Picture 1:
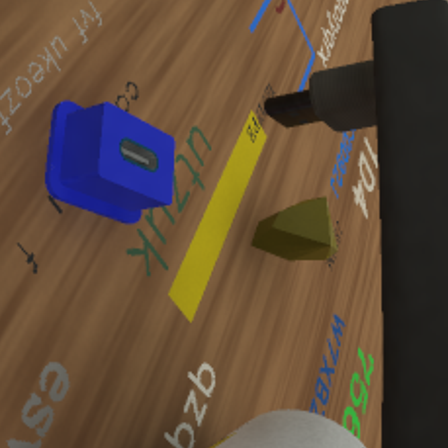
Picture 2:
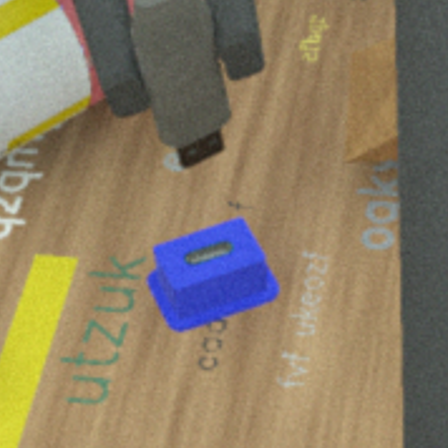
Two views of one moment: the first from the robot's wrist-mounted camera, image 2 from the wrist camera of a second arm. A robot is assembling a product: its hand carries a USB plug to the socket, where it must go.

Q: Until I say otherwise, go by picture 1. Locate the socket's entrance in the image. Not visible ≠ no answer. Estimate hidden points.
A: [139, 155]

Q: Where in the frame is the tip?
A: [275, 113]

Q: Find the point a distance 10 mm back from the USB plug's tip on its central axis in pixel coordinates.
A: [345, 99]

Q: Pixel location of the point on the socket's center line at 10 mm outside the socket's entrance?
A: [192, 143]

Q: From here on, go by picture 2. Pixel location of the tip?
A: [202, 156]

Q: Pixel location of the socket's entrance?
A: [208, 252]

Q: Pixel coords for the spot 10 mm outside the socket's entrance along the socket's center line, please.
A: [204, 212]

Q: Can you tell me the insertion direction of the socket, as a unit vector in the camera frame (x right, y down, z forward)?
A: [0.08, 0.62, 0.78]

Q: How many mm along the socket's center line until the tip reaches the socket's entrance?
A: 24 mm

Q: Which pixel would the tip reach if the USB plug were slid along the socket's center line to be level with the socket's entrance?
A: [214, 257]

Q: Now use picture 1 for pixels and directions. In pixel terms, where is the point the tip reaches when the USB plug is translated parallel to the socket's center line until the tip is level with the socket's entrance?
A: [138, 146]

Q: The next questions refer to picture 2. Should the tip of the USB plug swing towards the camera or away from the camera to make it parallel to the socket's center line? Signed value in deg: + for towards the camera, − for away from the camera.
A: +3

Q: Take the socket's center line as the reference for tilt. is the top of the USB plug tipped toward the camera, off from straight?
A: yes

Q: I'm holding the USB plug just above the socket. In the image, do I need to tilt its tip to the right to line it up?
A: No

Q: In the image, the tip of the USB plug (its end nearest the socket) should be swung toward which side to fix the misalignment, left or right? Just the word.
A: left

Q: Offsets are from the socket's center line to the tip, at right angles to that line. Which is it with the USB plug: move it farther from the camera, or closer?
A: Move it farther from the camera, 1 mm.

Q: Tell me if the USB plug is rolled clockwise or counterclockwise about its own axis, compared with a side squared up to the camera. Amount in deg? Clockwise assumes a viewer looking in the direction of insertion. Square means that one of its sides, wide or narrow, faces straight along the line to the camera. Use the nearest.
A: Counterclockwise, 18°

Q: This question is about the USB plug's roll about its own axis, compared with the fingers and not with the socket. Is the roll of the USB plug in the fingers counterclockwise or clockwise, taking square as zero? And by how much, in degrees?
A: Counterclockwise, 18°

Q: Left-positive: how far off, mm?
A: -1 mm

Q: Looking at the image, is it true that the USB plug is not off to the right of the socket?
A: No
